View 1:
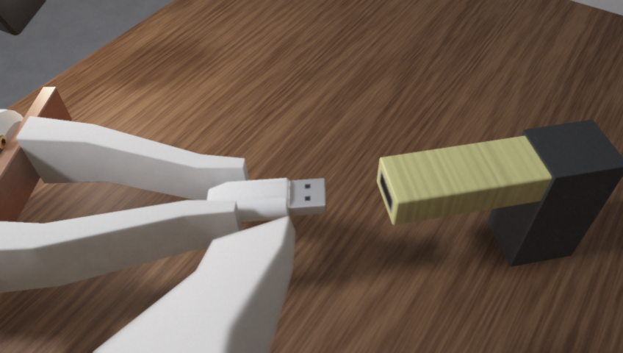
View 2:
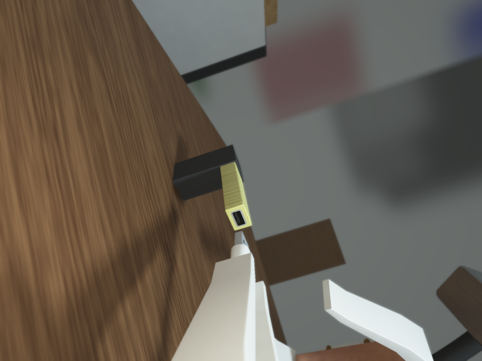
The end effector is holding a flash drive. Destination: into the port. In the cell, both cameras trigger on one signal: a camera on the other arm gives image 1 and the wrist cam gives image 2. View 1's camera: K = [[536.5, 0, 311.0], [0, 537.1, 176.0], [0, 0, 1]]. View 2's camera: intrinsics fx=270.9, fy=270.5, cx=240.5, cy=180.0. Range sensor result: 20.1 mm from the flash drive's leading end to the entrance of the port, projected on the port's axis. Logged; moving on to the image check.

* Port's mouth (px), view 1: (386, 191)
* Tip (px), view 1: (325, 195)
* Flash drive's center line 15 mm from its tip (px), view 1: (280, 198)
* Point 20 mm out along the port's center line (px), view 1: (327, 200)
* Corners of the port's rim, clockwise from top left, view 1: (381, 171), (392, 201), (390, 211), (380, 182)
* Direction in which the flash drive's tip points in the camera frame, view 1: [1.00, -0.07, -0.06]
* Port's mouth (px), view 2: (238, 218)
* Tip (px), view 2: (241, 239)
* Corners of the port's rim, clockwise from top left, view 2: (232, 212), (239, 210), (245, 223), (237, 226)
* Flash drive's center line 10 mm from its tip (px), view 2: (241, 251)
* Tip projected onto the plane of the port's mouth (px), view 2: (237, 216)
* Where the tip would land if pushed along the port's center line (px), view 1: (384, 186)
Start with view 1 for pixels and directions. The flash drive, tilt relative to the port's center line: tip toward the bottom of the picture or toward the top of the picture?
Down
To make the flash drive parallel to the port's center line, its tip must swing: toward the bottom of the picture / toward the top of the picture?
Up
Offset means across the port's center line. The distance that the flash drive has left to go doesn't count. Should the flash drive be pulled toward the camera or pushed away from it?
pulled
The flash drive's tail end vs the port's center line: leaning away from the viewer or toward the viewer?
Away
